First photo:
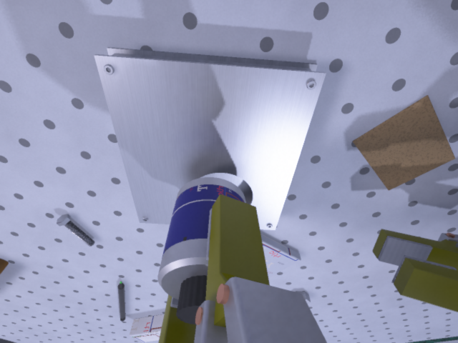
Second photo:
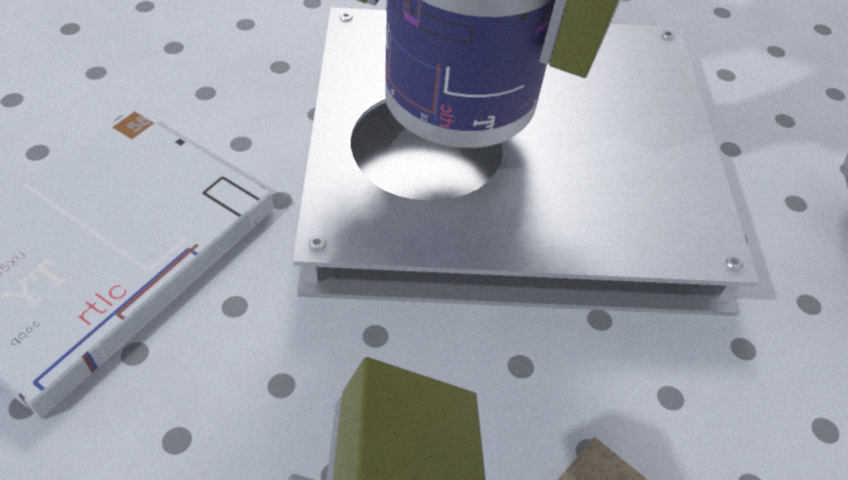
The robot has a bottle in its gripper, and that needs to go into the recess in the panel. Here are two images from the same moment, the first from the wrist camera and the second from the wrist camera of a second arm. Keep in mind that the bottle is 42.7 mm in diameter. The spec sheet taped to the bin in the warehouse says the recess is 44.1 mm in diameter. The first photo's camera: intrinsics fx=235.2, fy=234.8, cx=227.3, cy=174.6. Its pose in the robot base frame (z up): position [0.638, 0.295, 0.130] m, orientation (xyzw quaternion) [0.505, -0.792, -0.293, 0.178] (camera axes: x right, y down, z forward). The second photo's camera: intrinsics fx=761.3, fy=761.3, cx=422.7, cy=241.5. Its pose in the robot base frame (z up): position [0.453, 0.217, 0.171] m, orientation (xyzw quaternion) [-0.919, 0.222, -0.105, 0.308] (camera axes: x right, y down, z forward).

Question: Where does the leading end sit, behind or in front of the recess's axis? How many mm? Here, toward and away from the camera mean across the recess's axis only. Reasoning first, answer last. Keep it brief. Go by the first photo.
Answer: The first photo: leading end at (211, 201), recess at (221, 197)
The second photo: leading end at (460, 97), recess at (426, 142)
Let g be the gap along the axis, d the offset away from the first photo's camera, and s the offset to the right in the first photo
s ≈ -6.2 mm
In the first photo it looks 2.5 mm out along the axis: 0.71 g + 0.7 d + 0.02 s = 2.5
In the second photo it looks 8.3 mm across the axis (right is positive): -1.0 d + 0.04 s = 8.3
Solving: g = 12.1 mm, d = -8.5 mm
Answer: In front, 8.5 mm

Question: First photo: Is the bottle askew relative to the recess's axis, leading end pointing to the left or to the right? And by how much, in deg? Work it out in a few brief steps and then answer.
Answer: Leading end at (211, 201)
50 mm back along its center line: (205, 279)
If it were straight, that would be at (204, 279)
The difference has a component of 1.2 px to the right
At about 2.17 px/mm, that's 1.2 / 2.17 = 0.6 mm
Its back end leans asin(0.6 / 50) = 1° that way, so its leading end points to the left
Answer: Left, 1°
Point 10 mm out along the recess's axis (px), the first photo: (220, 208)
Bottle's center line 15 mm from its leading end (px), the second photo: (466, 54)
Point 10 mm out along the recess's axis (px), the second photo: (429, 116)
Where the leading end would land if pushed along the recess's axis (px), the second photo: (456, 129)
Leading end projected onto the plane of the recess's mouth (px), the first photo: (212, 187)

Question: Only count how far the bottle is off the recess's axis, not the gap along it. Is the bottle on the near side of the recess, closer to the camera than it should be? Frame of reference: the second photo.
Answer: No

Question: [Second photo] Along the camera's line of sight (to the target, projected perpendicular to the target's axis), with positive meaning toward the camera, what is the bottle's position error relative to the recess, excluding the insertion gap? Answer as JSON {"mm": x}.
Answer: {"mm": -6.7}
